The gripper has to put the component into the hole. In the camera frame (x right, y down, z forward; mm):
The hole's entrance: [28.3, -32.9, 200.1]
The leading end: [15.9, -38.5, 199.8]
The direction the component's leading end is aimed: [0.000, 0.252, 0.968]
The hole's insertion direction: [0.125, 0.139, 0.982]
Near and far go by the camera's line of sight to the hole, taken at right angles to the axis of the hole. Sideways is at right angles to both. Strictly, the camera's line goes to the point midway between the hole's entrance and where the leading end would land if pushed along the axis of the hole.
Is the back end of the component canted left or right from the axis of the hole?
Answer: Right

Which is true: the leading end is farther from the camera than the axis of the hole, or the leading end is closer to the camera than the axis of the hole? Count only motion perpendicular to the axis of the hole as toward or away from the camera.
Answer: Farther

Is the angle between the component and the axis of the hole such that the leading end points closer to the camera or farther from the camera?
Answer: Closer

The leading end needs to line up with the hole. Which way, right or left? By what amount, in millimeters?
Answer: 12 mm right
